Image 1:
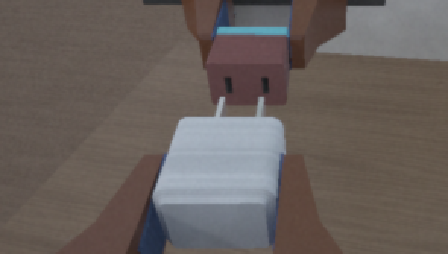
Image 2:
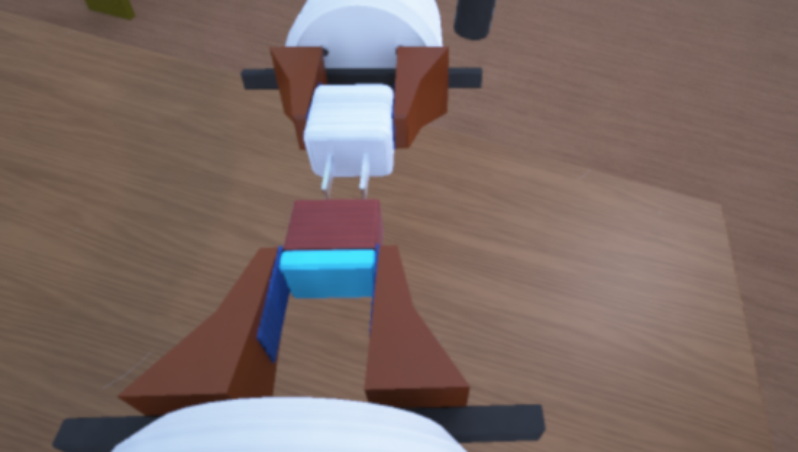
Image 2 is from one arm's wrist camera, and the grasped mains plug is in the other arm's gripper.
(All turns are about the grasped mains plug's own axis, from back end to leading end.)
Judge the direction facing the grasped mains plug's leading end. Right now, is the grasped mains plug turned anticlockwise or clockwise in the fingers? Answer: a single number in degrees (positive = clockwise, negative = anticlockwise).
0
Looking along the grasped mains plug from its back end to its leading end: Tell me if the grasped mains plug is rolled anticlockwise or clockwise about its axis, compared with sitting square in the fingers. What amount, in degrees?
0 degrees
